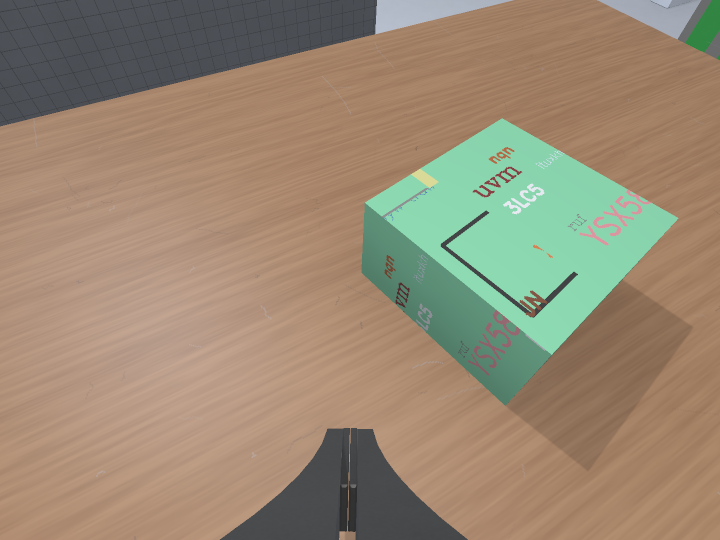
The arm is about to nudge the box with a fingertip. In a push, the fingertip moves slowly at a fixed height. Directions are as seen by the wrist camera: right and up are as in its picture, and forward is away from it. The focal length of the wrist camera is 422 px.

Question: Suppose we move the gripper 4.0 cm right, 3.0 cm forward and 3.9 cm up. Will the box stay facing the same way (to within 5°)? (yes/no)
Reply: yes

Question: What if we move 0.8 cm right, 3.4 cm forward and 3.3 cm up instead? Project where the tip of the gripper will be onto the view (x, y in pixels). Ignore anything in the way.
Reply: [374, 315]

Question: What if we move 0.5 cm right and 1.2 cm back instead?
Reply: [368, 467]

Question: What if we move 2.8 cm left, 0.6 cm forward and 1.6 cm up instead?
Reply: [256, 383]

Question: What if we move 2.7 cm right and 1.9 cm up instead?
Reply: [445, 380]

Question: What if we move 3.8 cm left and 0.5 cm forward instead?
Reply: [219, 440]
